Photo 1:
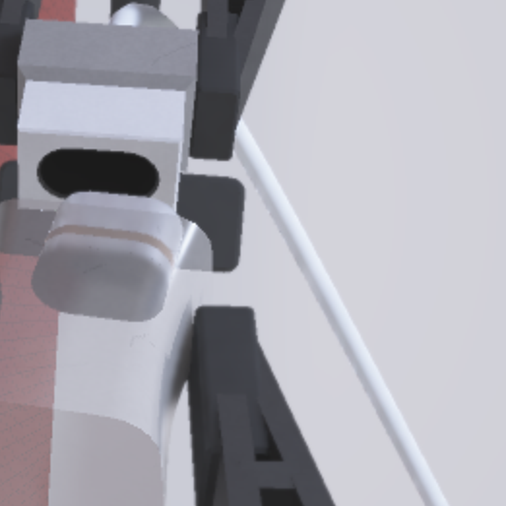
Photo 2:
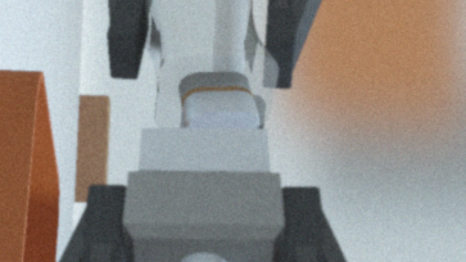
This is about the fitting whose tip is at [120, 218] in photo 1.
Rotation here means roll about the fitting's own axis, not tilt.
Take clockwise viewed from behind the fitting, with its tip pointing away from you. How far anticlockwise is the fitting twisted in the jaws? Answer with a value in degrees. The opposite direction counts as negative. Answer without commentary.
+6

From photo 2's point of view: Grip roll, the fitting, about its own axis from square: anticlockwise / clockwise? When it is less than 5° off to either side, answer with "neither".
clockwise

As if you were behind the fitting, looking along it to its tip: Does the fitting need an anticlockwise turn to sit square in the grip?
no
